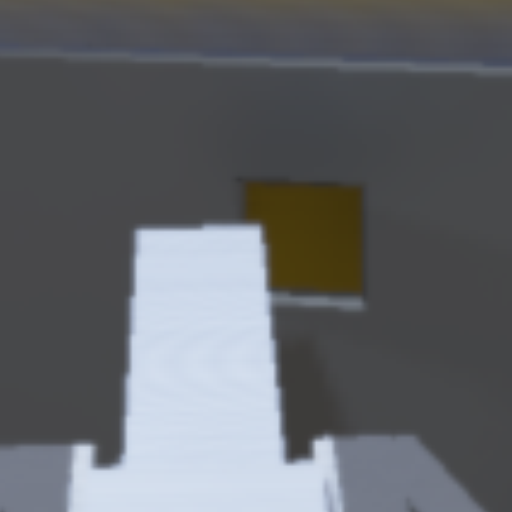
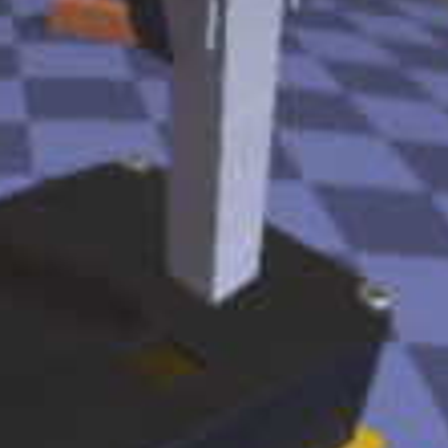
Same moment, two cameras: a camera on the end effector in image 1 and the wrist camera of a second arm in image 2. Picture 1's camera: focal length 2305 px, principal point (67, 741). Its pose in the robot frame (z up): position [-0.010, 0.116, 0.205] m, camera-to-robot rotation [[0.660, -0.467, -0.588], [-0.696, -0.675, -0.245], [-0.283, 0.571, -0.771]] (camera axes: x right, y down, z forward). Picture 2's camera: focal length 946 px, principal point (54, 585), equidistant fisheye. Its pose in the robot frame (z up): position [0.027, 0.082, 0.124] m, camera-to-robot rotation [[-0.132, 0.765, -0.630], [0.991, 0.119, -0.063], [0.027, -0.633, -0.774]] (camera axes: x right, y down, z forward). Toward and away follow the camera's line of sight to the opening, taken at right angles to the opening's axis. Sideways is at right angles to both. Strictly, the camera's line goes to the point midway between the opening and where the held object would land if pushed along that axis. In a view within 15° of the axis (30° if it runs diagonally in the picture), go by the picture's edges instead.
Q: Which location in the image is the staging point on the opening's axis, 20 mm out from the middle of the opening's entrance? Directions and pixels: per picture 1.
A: (242, 358)
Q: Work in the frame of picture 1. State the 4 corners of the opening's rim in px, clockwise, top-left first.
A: (241, 184), (361, 190), (360, 302), (243, 295)
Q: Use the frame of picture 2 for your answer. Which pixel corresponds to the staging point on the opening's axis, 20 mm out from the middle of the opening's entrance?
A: (180, 238)
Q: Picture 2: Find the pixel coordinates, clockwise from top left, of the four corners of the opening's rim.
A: (120, 354), (165, 332), (209, 363), (164, 386)
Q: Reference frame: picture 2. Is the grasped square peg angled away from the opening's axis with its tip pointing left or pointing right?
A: Right
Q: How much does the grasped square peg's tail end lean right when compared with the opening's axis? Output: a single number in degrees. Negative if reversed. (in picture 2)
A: -4.0
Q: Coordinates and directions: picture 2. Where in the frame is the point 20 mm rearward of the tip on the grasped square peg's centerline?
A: (217, 160)
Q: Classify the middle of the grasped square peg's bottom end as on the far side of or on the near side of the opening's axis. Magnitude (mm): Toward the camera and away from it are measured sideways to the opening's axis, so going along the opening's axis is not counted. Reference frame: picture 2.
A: 2 mm to the far side
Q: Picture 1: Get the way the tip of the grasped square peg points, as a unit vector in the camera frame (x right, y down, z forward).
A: [0.04, -0.49, 0.87]
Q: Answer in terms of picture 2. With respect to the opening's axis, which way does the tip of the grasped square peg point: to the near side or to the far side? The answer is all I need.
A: Far side
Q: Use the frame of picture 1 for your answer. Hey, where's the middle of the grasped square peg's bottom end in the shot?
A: (200, 286)
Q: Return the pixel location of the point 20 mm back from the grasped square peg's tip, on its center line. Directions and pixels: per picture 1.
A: (202, 383)
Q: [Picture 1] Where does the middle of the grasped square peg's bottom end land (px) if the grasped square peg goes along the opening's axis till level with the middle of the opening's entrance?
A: (245, 208)
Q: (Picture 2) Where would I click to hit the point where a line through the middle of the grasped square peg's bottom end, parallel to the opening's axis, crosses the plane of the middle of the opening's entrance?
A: (199, 357)
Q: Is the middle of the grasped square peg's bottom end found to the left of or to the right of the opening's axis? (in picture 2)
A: Right
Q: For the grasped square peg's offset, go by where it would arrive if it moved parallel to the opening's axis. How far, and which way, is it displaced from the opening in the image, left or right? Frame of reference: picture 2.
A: 5 mm right
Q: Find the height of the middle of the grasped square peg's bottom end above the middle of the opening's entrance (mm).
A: 14
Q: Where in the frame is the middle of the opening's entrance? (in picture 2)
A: (165, 358)
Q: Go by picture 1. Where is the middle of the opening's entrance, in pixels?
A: (301, 244)
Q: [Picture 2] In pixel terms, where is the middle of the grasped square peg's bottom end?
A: (212, 273)
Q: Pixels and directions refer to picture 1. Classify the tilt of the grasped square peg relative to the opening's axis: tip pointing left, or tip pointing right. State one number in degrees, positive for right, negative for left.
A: -9.6
